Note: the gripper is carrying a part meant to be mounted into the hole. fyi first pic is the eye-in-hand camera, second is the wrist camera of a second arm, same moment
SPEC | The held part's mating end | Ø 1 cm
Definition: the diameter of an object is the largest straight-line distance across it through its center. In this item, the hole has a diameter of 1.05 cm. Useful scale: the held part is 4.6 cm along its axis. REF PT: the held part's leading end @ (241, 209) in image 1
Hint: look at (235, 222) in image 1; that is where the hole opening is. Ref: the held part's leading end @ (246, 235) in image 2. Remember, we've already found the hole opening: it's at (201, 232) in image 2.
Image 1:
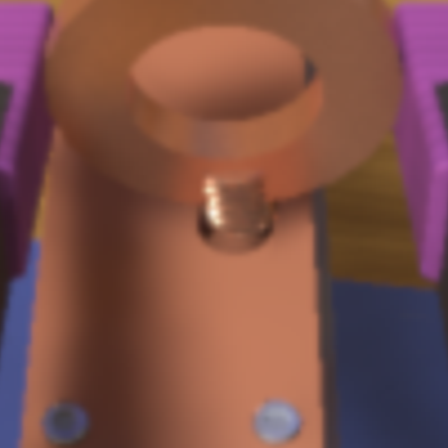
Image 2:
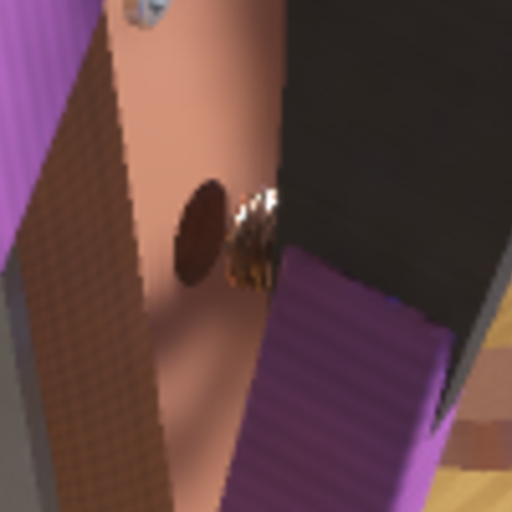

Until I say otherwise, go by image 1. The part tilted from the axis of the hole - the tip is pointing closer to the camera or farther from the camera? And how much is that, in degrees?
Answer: Closer, 2°
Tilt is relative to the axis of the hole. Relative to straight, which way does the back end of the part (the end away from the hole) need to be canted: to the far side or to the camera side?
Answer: Camera side
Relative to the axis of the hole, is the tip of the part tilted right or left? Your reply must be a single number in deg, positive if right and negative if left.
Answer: 3
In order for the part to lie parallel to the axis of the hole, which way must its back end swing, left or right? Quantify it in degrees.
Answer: Right, 3°
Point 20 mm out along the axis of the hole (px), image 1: (230, 130)
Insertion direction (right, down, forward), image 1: [0.04, 0.70, 0.71]
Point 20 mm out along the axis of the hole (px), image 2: (385, 276)
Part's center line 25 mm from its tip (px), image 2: (489, 290)
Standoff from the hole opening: 5.7 mm
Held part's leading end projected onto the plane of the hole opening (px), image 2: (195, 223)
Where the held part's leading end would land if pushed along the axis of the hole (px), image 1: (242, 233)
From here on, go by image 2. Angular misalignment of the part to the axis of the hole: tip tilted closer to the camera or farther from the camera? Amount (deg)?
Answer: Closer, 3°
